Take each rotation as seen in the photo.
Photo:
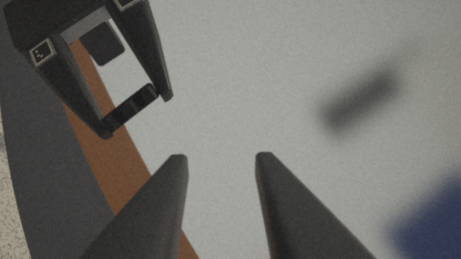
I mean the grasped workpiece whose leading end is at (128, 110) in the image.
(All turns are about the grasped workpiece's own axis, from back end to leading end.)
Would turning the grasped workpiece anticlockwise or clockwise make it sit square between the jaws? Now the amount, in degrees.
Clockwise, 5°
